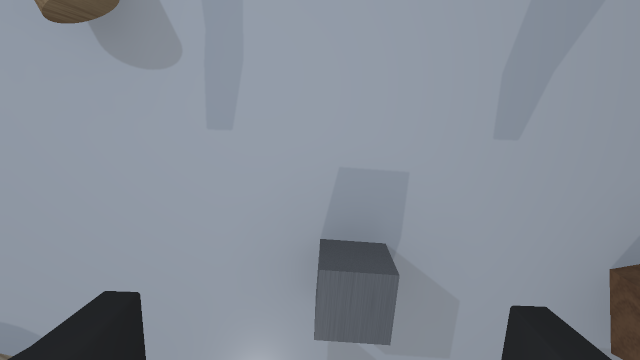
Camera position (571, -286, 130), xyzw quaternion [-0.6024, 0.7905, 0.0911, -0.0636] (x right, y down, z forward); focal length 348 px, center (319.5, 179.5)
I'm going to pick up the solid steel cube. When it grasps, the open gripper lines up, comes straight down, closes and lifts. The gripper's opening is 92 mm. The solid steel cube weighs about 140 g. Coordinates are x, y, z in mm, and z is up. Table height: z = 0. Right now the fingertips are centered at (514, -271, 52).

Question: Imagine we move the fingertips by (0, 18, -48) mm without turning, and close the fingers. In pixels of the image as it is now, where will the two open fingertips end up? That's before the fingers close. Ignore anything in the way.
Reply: (162, 264) and (395, 273)

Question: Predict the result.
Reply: It's held firmly, and lifts cleanly.

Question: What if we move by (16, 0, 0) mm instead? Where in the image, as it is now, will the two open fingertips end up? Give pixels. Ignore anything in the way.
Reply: (118, 276) and (493, 289)
